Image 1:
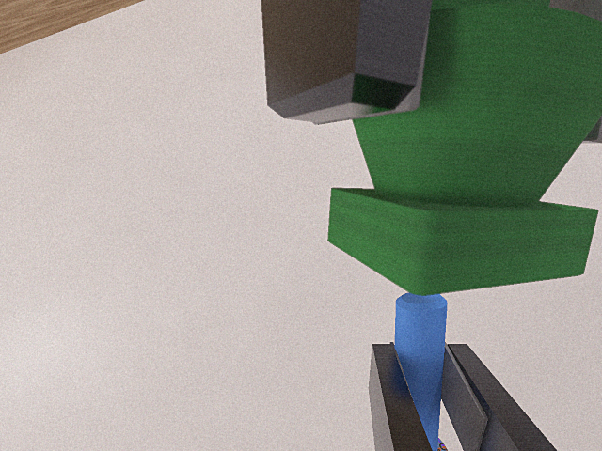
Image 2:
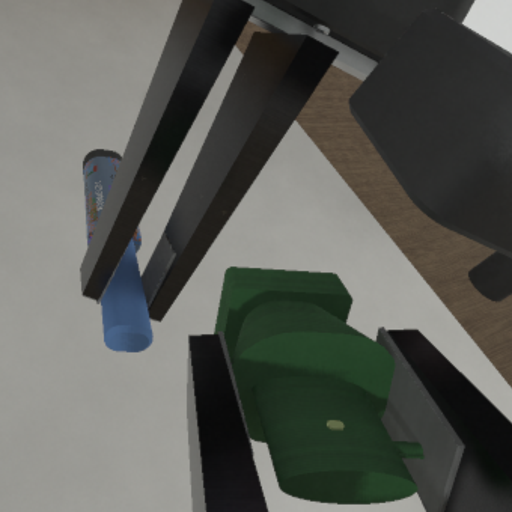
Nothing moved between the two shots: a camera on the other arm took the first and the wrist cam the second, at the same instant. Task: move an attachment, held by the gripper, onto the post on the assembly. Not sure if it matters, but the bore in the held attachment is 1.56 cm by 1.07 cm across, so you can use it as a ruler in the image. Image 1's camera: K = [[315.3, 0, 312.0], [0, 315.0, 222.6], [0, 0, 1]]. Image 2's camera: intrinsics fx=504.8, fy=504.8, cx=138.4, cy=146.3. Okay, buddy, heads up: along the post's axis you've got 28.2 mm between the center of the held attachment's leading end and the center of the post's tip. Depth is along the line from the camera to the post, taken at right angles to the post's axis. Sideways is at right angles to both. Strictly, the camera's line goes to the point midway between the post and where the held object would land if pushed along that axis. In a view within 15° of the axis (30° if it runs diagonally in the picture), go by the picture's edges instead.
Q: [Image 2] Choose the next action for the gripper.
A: Swing the attachment's back end 5.4° to the right and 2.1° away from the viewer, pivoting on its leading end. Twist it 5.7° clockwise, as seen from its back end. Shift the attachment 38.8 mm to the left and 23.2 mm away from the viewer. Then guide it straight on.

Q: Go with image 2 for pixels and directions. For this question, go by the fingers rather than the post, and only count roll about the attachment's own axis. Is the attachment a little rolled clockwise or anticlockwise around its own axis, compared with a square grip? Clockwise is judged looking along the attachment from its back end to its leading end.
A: clockwise

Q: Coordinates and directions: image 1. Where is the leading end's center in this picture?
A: (441, 256)

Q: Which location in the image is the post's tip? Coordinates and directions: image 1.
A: (421, 296)

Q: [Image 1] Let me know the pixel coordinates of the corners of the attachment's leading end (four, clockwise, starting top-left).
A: (323, 240), (455, 234), (589, 275), (415, 298)

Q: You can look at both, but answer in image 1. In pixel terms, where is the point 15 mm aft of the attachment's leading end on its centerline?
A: (457, 142)

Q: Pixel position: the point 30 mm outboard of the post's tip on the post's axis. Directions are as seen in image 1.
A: (426, 194)

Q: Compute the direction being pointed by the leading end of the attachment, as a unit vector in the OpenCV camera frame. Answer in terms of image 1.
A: [-0.06, 0.98, 0.20]

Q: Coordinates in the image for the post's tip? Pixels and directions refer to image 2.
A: (129, 342)

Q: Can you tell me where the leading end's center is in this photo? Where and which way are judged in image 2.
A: (274, 307)

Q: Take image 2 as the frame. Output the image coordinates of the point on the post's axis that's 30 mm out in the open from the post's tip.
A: (142, 431)

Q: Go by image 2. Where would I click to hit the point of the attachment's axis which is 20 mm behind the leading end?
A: (302, 375)

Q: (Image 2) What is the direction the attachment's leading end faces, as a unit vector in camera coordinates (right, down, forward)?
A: [-0.02, -0.37, 0.93]

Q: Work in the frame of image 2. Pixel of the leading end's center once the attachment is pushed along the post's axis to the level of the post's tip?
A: (237, 241)

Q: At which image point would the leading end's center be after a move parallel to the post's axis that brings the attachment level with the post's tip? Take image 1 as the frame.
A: (431, 426)

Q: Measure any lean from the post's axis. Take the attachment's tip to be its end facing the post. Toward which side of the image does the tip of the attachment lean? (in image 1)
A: Left
